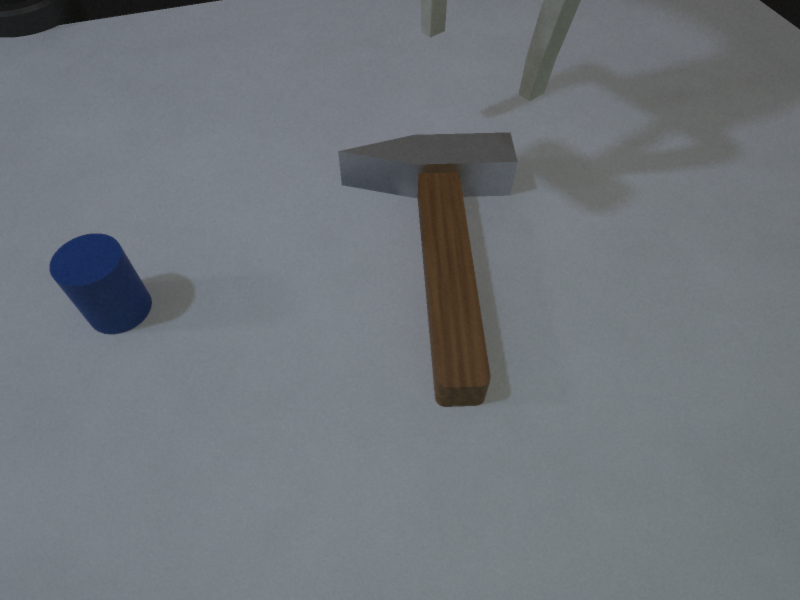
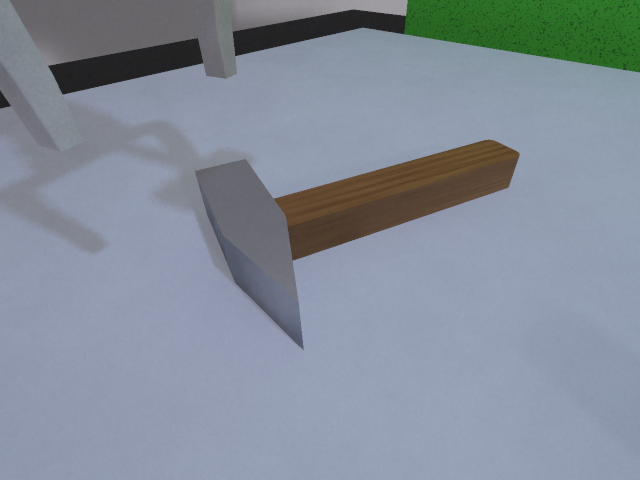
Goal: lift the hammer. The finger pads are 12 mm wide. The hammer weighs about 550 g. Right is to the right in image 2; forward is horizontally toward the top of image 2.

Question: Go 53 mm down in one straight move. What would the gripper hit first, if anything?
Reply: The hammer
